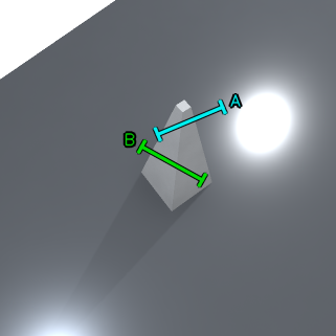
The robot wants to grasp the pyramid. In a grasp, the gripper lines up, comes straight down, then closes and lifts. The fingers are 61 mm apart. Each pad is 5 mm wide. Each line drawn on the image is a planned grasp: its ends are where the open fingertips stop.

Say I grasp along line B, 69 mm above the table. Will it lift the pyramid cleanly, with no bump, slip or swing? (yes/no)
no
